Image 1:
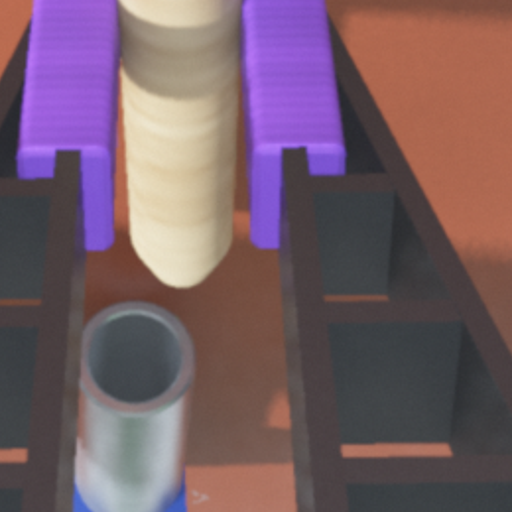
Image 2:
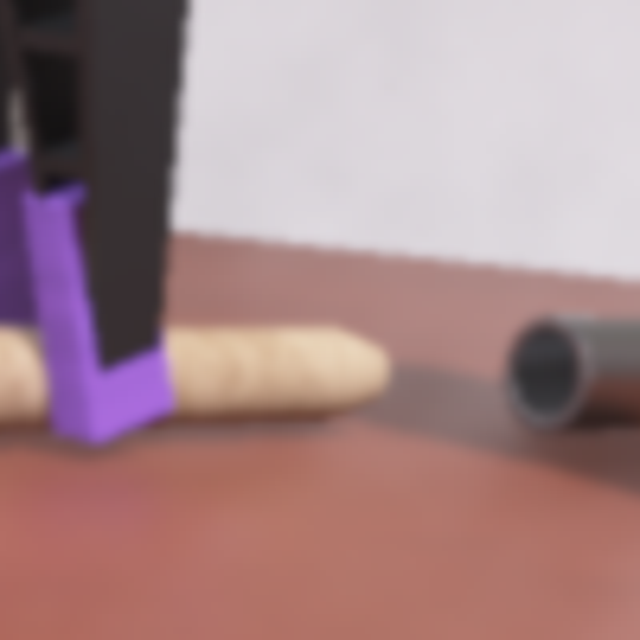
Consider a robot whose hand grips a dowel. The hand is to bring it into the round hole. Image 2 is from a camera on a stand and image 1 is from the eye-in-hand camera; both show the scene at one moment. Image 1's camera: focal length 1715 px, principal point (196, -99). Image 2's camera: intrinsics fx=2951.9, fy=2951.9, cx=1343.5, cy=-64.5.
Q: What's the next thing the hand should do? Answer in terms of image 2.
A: Swing the dowel's back end 3° away from the viewer, pivoting on its tip. Shift the dowel 4.4 mm toward the viewer. Then guide it straight in.
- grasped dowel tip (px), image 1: (182, 256)
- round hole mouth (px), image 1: (134, 356)
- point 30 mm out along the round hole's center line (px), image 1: (140, 233)
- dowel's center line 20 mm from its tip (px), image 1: (181, 159)
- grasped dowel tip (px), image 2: (365, 373)
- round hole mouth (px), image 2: (544, 373)
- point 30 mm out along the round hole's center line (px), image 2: (351, 375)
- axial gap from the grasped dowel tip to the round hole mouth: 23.8 mm
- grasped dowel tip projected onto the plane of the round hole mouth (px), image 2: (516, 372)
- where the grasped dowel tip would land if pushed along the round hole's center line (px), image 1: (173, 351)

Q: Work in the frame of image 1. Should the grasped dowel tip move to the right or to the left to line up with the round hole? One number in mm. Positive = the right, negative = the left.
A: -4.3

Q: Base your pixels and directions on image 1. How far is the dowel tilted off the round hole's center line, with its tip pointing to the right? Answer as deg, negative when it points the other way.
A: +3
